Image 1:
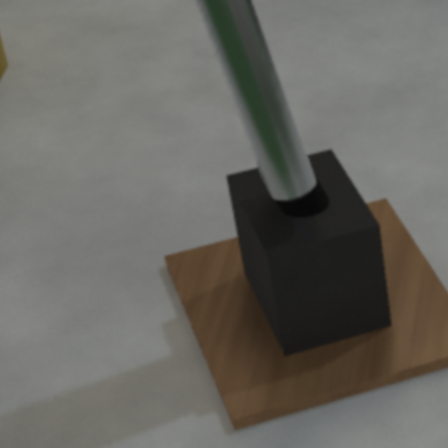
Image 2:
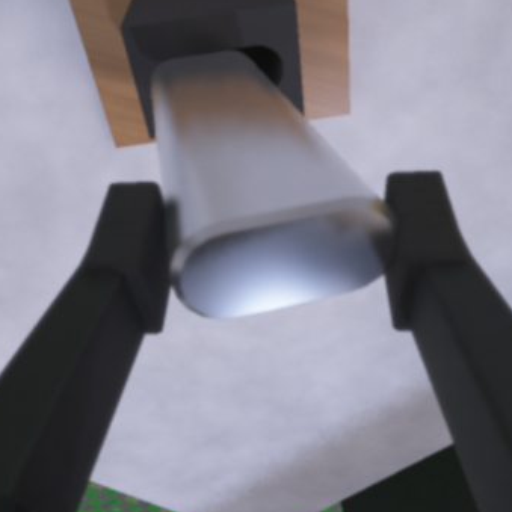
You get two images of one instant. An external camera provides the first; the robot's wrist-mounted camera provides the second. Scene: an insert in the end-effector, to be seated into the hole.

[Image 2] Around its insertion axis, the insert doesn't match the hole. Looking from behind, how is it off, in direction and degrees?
Clockwise by 2°

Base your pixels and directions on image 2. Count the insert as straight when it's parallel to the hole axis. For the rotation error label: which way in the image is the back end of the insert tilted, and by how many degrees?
Right, 7°

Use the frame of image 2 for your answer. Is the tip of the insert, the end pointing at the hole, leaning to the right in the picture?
No

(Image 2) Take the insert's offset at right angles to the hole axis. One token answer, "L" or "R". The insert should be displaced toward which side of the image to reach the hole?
R

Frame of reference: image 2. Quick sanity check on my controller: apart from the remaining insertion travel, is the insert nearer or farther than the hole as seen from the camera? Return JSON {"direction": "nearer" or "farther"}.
{"direction": "nearer"}

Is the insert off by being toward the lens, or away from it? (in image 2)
Toward the lens, 3 mm.

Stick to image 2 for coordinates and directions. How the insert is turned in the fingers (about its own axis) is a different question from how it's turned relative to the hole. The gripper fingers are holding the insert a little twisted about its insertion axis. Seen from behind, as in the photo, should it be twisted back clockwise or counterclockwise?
Clockwise

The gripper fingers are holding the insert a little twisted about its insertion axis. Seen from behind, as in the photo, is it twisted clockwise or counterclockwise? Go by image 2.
Counterclockwise

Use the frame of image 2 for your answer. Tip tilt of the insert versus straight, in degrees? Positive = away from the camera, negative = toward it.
+10°

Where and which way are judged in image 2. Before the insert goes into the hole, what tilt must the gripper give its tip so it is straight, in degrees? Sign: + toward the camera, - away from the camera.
+10°

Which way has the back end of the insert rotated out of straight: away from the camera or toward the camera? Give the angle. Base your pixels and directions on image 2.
Toward the camera, 10°
